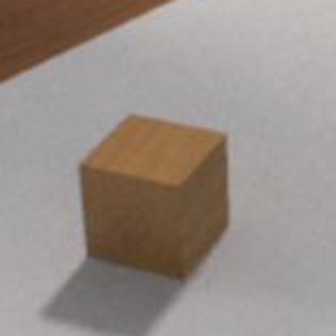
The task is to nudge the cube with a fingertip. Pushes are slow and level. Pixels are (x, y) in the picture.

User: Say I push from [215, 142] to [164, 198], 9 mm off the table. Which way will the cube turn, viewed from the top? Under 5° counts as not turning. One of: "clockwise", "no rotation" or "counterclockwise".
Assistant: no rotation
